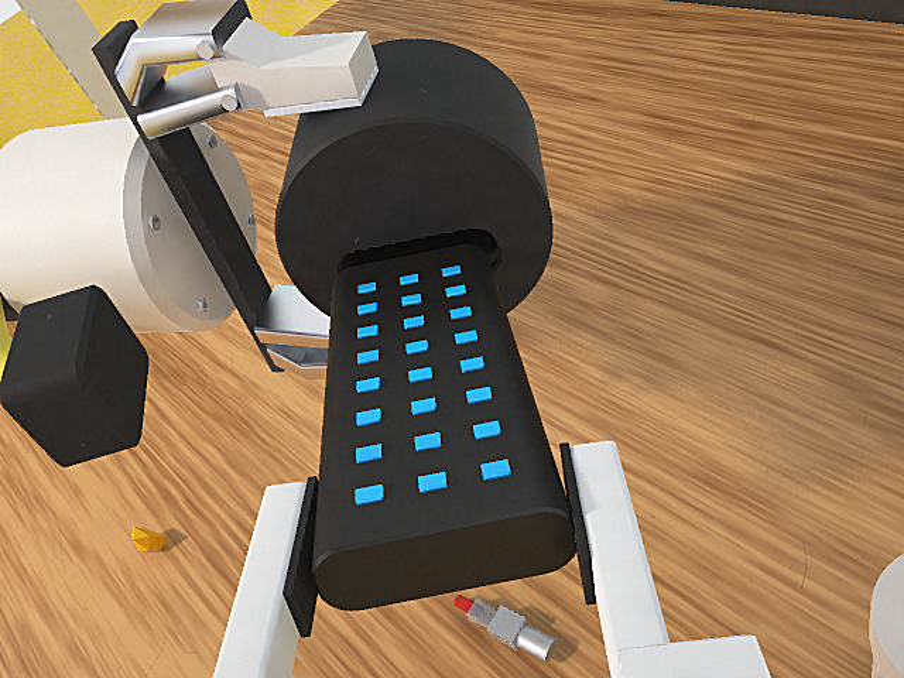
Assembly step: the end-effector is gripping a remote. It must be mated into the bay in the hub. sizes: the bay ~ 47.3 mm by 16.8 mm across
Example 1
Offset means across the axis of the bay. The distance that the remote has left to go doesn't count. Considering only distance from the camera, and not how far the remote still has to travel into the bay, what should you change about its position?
Move it closer to the camera
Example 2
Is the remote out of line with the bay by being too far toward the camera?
No
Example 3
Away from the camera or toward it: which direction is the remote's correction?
Toward the camera.
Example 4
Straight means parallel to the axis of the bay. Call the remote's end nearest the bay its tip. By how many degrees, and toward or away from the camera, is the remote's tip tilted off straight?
14 degrees, away from the camera.
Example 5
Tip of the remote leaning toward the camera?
No
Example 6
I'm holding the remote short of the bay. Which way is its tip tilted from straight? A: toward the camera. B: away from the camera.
B
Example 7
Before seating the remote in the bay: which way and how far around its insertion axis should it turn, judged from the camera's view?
counterclockwise 4°
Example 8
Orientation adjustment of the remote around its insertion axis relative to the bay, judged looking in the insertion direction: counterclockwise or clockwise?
counterclockwise
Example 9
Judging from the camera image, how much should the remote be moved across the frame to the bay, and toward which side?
2 mm toward the right
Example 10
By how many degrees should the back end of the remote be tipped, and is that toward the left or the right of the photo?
4°, toward the left.
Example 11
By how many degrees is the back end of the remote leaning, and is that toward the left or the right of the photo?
4°, toward the right.
